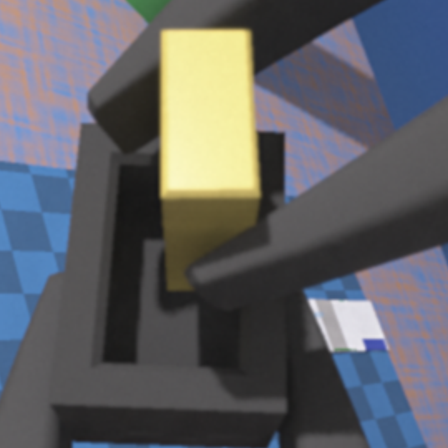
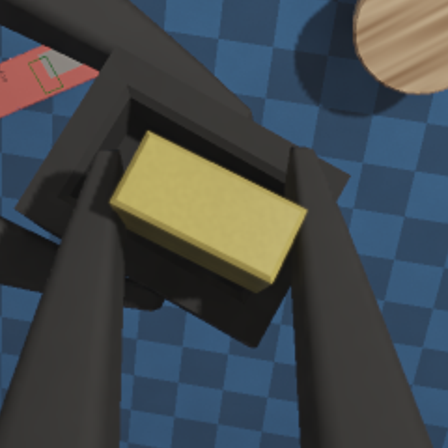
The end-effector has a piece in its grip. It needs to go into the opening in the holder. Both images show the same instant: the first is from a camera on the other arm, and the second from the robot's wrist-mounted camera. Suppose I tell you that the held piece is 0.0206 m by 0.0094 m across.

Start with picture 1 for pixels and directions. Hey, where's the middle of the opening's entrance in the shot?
(176, 257)
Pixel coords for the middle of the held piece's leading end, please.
(204, 218)
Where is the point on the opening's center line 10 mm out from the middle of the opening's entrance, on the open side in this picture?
(175, 220)
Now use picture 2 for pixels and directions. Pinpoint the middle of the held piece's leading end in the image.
(204, 229)
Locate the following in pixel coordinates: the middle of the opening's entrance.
(184, 191)
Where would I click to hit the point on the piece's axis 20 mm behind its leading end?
(208, 209)
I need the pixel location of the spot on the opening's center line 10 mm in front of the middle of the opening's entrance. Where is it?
(182, 178)
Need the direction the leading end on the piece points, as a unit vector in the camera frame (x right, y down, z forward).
[-0.07, 0.19, 0.98]
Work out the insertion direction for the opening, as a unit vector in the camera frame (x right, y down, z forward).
[-0.04, 0.20, 0.98]
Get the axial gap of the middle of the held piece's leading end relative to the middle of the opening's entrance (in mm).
0.9 mm
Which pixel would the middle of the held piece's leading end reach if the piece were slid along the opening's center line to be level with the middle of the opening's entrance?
(204, 230)
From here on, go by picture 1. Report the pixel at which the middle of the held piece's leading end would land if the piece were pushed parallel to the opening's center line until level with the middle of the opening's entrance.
(204, 221)
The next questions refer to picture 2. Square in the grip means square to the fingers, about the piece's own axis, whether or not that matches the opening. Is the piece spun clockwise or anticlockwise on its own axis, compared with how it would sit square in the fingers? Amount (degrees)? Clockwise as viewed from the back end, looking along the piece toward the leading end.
clockwise, 27°
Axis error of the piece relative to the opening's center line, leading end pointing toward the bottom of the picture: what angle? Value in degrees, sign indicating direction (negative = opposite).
0
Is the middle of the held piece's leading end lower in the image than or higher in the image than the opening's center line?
lower
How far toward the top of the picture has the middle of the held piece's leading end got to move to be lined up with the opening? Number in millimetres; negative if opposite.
5.5
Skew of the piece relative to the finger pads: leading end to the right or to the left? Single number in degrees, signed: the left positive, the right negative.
1
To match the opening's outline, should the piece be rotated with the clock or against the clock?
with
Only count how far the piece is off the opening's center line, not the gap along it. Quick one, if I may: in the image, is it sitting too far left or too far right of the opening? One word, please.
right
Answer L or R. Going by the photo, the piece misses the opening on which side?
R
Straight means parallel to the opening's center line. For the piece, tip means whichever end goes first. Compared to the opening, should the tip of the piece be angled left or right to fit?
Right.
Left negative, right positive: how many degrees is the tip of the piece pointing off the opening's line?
-2°
